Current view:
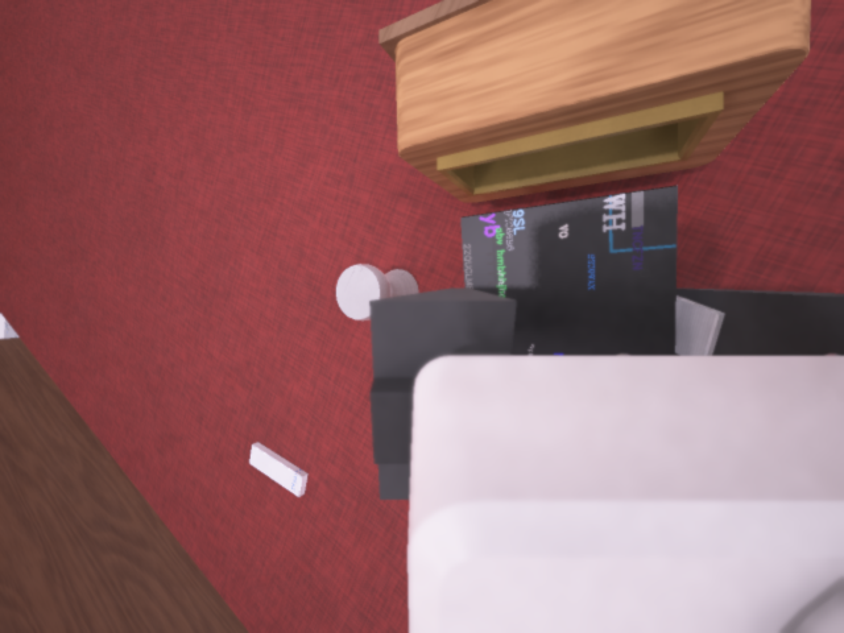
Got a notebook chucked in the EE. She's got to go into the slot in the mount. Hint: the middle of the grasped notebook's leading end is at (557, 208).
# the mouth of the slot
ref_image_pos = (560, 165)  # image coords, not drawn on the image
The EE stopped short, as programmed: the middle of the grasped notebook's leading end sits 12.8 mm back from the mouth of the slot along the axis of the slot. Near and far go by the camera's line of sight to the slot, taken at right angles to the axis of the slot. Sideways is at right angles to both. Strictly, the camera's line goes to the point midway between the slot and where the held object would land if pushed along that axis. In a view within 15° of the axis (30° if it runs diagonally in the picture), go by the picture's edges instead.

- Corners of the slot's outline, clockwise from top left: (449, 171), (702, 118), (677, 158), (474, 193)
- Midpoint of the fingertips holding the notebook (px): (559, 311)
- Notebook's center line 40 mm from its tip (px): (560, 323)
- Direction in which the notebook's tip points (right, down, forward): [-0.08, -0.99, -0.12]
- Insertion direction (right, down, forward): [-0.02, -1.00, -0.05]
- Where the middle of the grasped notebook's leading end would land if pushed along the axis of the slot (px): (557, 169)
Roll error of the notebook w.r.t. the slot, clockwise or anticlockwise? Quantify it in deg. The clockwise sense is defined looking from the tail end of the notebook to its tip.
Clockwise, 2.4°
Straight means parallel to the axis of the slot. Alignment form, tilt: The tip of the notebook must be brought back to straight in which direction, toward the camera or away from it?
The tip must be brought back 4.9° away from the camera.
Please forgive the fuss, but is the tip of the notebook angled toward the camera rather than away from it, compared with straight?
Yes
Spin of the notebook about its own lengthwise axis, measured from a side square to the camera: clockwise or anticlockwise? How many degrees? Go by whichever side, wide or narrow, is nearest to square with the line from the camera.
Anticlockwise, 2.1°
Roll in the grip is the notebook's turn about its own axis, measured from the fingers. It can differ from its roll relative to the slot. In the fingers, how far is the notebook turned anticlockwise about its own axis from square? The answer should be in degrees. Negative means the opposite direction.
+24.1
